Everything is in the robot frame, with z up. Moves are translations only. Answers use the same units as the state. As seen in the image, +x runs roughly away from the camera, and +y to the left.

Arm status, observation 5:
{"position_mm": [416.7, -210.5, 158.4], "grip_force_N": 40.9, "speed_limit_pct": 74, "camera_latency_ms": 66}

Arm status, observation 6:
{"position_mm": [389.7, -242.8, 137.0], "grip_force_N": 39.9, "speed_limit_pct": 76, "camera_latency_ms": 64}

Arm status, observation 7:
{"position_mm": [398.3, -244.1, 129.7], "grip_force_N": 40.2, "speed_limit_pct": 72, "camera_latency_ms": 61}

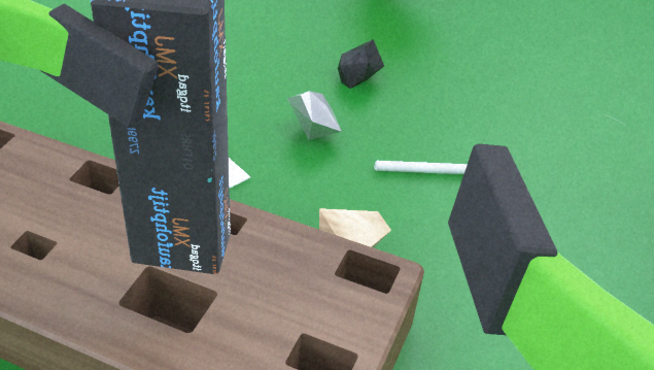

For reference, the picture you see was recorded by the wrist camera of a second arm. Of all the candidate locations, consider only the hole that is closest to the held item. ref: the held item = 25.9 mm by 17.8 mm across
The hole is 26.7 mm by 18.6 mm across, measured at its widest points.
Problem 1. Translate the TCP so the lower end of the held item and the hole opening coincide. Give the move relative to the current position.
[3.3, 5.9, -26.4]

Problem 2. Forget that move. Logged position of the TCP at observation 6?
[389.7, -242.8, 137.0]
